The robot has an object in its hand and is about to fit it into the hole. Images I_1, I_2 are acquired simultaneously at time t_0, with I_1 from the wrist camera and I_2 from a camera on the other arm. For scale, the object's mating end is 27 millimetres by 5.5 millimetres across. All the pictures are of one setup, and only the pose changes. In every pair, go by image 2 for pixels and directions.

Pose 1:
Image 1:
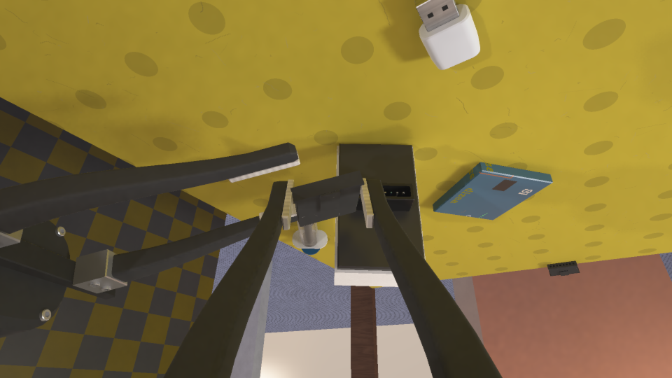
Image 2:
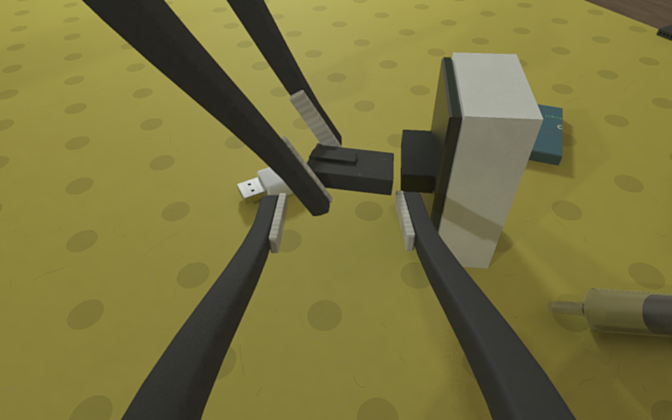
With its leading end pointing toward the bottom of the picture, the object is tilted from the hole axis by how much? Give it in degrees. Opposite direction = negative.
3

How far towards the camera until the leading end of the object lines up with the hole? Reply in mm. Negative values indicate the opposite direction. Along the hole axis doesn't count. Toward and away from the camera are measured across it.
-30.9

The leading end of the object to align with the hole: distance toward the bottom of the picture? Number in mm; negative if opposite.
-5.3

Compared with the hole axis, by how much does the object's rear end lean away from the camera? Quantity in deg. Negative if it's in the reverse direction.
-1

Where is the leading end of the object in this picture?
[392, 172]

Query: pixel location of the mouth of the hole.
[401, 159]

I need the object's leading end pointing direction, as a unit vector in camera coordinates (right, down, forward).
[0.99, 0.12, -0.07]

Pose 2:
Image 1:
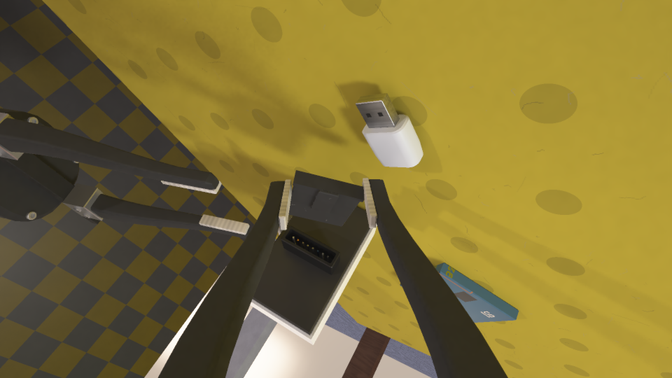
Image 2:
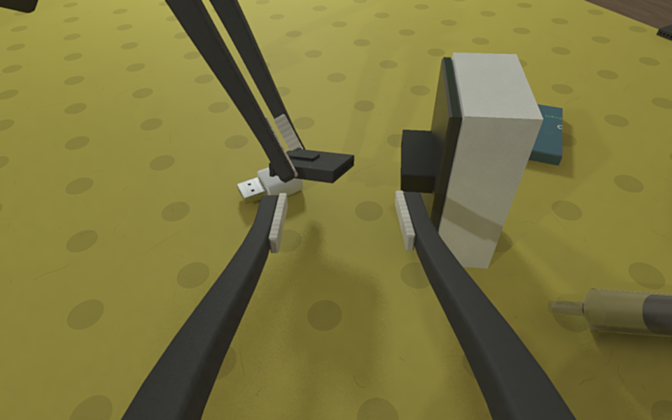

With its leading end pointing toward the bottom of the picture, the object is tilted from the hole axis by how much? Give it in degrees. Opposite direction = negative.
3

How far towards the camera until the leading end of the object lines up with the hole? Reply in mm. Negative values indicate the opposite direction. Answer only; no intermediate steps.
4.1

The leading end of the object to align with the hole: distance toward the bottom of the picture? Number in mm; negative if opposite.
-5.2

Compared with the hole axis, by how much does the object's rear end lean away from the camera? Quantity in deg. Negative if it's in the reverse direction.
14

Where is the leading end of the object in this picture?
[344, 168]

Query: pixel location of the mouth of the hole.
[401, 159]

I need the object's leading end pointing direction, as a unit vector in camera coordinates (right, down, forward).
[0.94, 0.14, -0.32]

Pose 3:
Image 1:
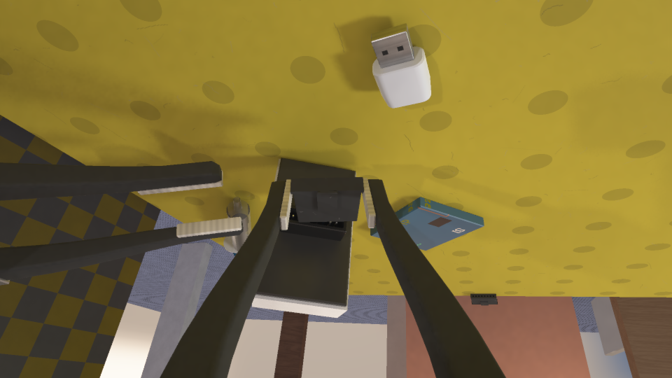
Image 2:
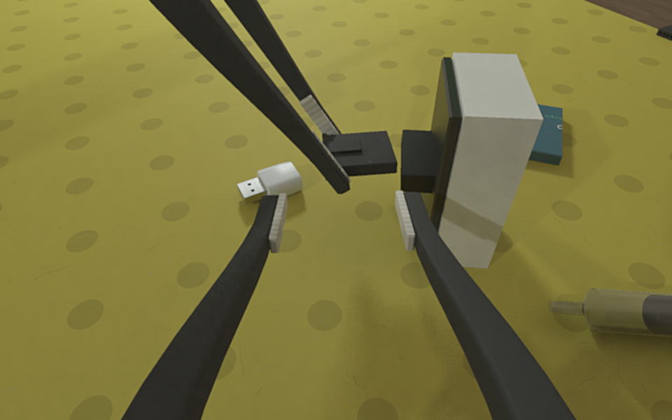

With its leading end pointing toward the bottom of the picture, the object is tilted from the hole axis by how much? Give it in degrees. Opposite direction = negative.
-7

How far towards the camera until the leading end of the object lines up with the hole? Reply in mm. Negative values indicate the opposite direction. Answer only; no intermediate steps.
3.9

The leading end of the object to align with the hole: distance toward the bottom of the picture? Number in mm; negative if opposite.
3.3

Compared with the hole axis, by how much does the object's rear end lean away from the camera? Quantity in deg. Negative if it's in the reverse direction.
-8

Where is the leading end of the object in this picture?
[391, 150]

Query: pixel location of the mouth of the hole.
[401, 159]

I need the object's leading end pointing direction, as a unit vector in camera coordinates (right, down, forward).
[1.00, -0.08, 0.04]

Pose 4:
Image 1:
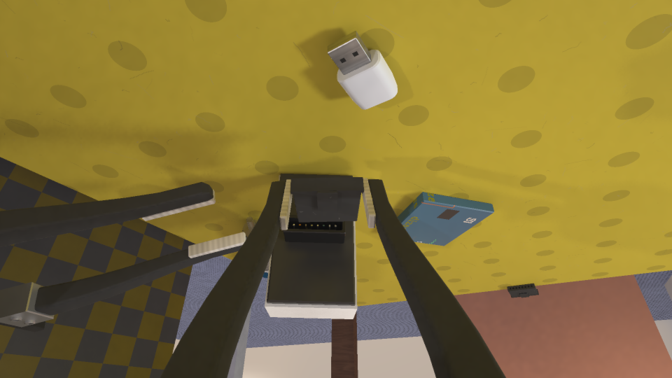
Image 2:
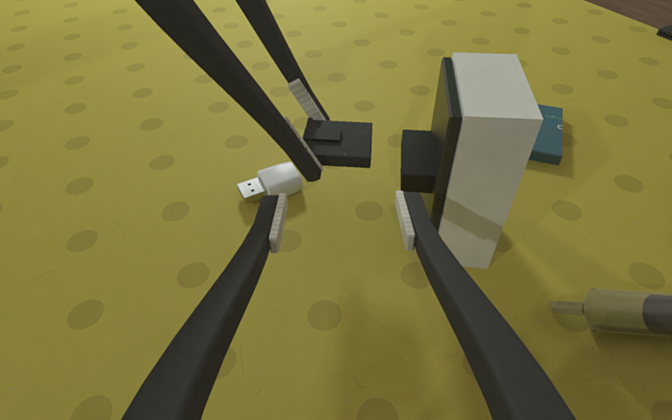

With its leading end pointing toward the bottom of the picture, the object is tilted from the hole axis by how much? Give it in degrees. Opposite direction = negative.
0

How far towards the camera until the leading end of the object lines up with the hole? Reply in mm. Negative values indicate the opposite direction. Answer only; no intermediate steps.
3.5

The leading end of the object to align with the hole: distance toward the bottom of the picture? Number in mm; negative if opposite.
5.5

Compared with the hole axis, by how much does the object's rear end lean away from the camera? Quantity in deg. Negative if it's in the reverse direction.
-2

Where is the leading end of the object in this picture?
[371, 144]

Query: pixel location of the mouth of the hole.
[401, 159]

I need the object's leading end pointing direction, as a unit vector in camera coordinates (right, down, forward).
[1.00, 0.06, -0.05]

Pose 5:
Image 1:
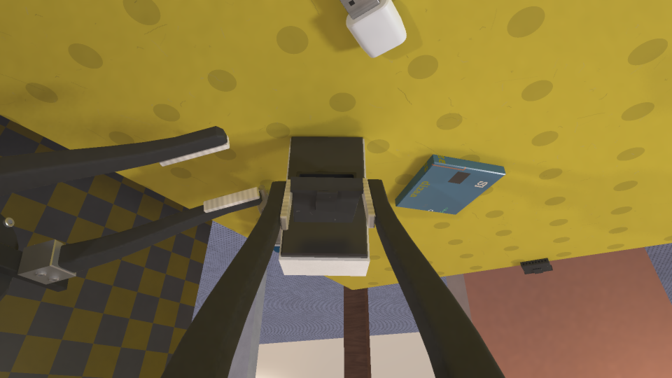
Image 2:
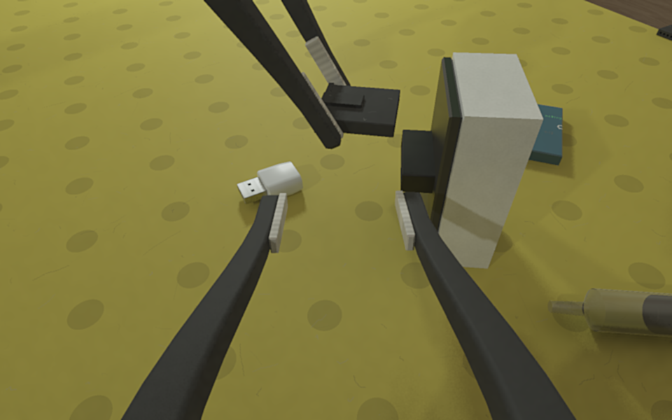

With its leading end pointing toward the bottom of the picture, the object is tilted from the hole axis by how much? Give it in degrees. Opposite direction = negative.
3

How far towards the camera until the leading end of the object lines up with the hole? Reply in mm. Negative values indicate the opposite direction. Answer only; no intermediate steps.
-14.2

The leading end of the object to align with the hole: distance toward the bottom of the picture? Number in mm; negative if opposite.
18.2

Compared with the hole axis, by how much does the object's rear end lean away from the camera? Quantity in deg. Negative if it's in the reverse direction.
3

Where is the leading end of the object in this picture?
[397, 112]

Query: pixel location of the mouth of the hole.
[401, 159]

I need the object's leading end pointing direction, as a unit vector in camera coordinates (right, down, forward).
[0.98, 0.11, -0.14]

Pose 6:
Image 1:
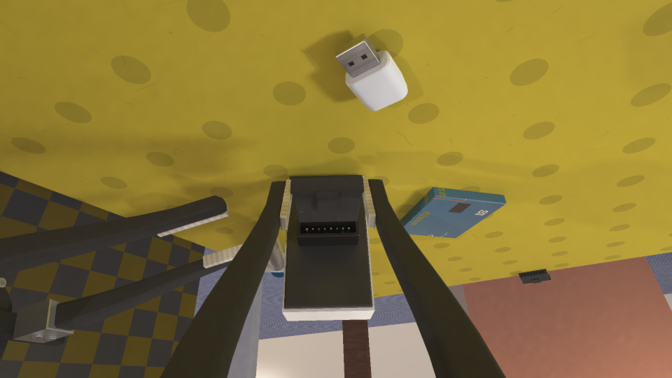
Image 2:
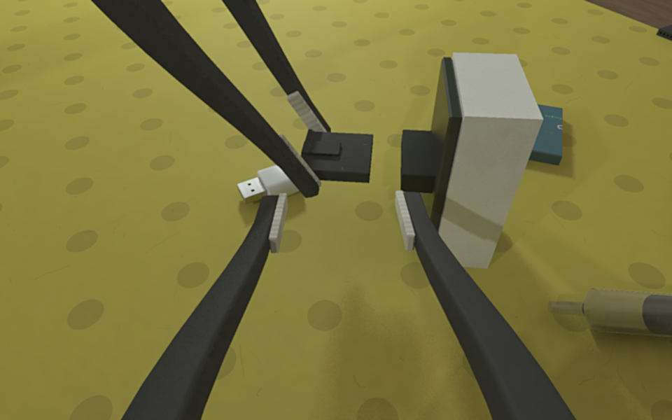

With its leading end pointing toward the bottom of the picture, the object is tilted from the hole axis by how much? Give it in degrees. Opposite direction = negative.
0

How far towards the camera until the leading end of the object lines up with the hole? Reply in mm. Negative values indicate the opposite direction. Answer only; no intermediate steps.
0.0

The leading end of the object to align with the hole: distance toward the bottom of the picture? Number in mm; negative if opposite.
0.0

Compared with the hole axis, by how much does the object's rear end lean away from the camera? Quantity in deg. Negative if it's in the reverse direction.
0

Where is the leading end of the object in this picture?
[371, 157]

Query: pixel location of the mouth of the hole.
[401, 159]

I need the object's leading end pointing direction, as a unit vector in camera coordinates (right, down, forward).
[0.99, 0.06, -0.09]
